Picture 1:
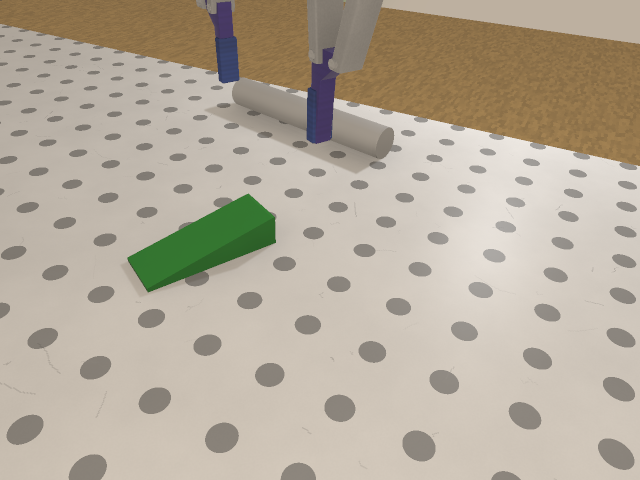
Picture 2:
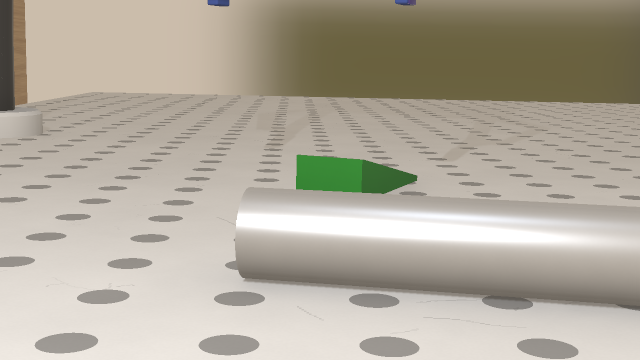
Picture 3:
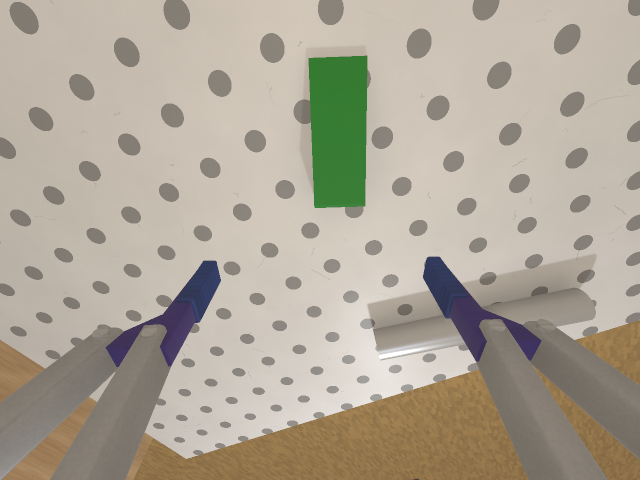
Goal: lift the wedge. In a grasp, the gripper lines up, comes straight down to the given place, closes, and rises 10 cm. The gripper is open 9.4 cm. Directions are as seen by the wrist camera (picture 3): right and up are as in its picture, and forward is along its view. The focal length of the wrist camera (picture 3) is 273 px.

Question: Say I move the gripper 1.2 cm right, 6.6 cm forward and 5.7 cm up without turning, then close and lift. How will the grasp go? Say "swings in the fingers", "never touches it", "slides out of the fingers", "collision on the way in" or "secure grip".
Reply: secure grip

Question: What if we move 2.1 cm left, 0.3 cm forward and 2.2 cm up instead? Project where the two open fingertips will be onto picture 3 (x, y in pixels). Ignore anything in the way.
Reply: [176, 222] and [376, 219]

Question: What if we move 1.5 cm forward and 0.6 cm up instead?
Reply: [229, 256] and [413, 253]
